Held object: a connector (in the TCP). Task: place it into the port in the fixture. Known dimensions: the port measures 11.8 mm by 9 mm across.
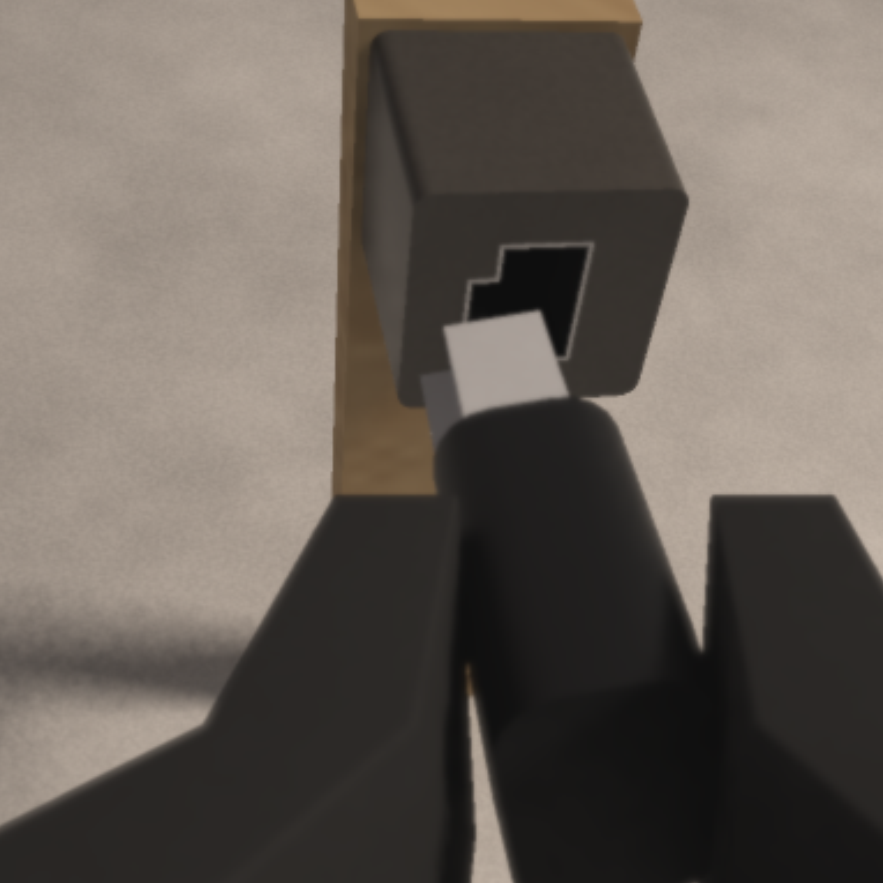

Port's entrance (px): x=536, y=305
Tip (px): x=502, y=392
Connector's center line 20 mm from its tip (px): x=546, y=558
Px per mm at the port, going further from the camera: 9.0
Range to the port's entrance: 11.7 cm
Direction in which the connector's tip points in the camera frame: [-0.17, -0.67, 0.72]
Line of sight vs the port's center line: 45°
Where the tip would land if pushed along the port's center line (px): x=460, y=246

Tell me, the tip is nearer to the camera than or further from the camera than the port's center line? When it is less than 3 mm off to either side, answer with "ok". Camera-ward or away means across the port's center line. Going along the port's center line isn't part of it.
Nearer

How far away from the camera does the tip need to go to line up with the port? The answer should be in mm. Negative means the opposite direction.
8.2

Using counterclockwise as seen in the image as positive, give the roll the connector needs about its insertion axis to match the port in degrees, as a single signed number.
-11

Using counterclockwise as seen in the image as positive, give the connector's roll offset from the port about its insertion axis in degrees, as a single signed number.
11

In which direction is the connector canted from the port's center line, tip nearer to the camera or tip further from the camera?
Further

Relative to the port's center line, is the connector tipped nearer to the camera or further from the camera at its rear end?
Nearer
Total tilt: 18°
